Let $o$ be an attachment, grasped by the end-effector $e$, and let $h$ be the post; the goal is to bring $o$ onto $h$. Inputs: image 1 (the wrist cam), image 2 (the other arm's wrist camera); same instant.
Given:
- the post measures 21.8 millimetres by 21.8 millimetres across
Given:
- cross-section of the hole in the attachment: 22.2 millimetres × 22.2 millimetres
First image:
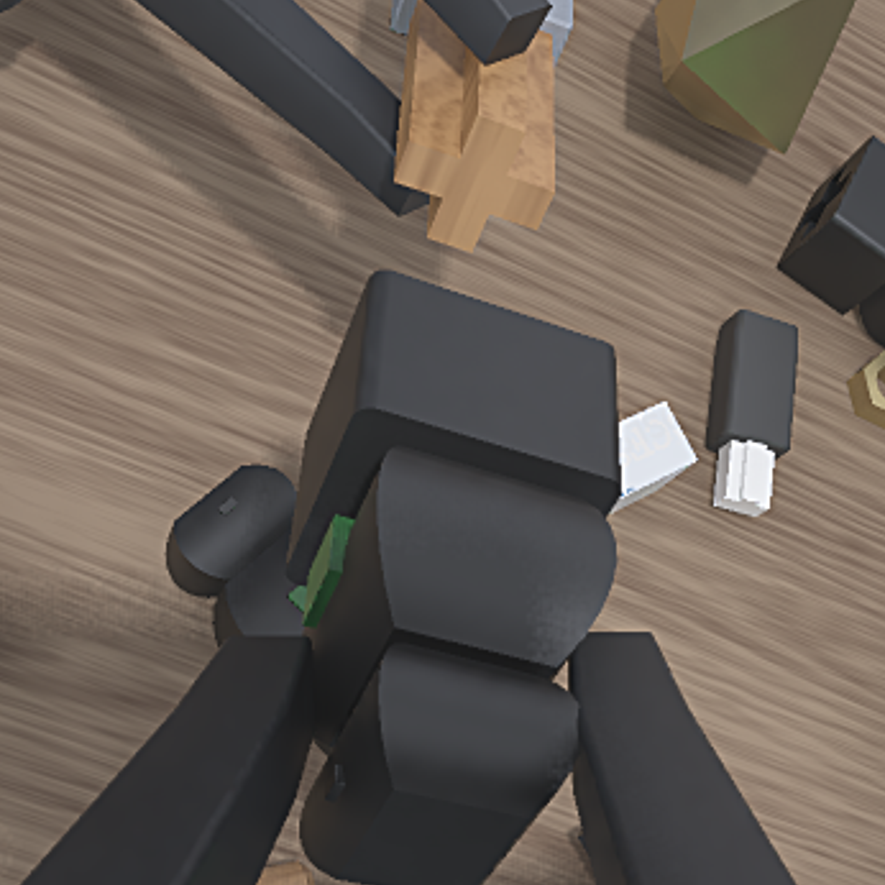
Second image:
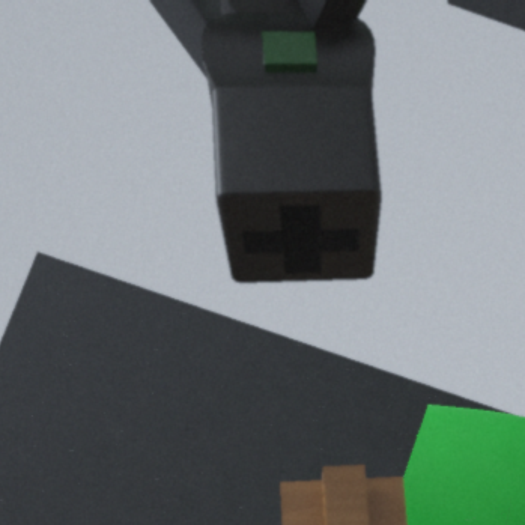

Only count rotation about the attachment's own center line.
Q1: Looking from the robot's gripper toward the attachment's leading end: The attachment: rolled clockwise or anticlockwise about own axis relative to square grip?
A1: clockwise
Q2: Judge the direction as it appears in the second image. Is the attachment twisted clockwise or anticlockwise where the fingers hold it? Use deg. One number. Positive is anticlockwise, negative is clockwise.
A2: 23
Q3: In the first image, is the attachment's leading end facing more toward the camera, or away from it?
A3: away
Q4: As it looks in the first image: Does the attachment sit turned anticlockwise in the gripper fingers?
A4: no
